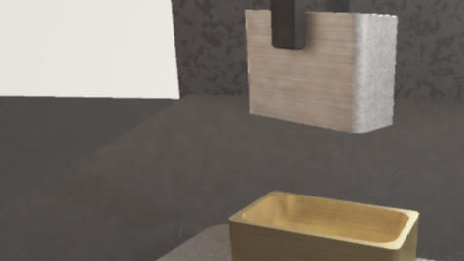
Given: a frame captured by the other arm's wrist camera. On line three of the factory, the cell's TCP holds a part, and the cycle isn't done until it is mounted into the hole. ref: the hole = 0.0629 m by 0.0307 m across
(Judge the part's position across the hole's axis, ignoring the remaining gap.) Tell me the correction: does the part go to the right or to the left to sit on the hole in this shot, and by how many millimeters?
To the right, 3 millimeters
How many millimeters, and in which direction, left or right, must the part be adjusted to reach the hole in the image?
3 mm, right
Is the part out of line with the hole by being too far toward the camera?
No
